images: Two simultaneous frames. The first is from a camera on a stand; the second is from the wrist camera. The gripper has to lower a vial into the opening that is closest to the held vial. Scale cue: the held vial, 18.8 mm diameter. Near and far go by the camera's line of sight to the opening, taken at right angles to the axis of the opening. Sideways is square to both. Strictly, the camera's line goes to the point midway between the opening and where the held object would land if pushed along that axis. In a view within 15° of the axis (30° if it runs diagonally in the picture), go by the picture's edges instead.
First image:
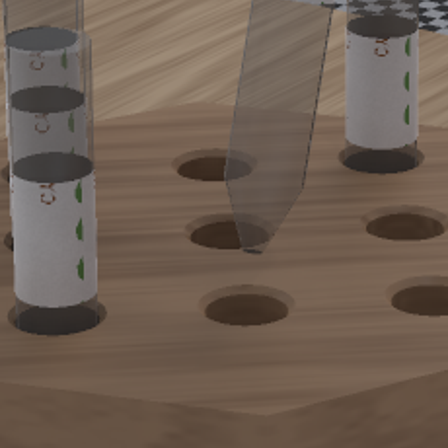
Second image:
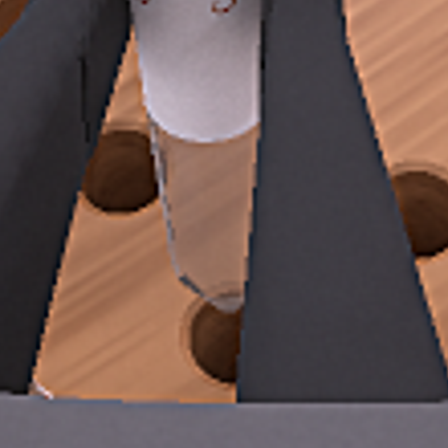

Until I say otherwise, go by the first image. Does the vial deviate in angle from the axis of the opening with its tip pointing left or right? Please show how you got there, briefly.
Tip at (252, 251)
50 mm back along its center line: (286, 41)
If it were straight, that would be at (251, 49)
The difference has a component of 35.5 px right
At about 4.38 px/mm, that's 35.5 / 4.38 = 8.1 mm
Its tail end leans asin(8.1 / 50) = 9° that way, so its tip points left
Answer: left
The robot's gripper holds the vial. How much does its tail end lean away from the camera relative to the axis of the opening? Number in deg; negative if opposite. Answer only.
11
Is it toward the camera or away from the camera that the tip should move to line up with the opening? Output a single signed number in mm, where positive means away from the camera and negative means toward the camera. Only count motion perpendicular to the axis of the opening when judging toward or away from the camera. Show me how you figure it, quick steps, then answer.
The first image: tip at (252, 251), opening at (246, 304)
The second image: tip at (229, 301), opening at (236, 334)
Let g be the gap along the axis, d the offset away from the first image's camera, and s the offset to the right in the first image
s ≈ 1.4 mm
In the first image it looks 12.3 mm out along the axis: 0.91 g + 0.42 d = 12.3
In the second image it looks 6.3 mm out along the axis: 0.27 g + 0.95 d + 0.12 s = 6.3
Solving: g = 12.1 mm, d = 3.0 mm
Answer: -3.0
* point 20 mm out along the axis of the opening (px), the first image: (246, 225)
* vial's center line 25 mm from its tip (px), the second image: (221, 227)
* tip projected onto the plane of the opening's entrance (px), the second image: (236, 318)
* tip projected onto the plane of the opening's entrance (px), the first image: (252, 299)
